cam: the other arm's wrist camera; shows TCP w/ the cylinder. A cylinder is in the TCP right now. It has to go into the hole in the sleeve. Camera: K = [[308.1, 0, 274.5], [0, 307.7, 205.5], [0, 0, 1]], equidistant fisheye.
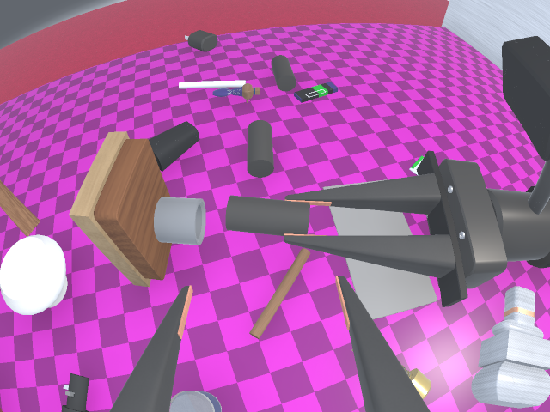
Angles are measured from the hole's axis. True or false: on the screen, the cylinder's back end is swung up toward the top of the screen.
False
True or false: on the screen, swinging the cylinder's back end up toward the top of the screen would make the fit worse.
False
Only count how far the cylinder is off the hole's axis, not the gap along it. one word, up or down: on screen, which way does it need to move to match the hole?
down
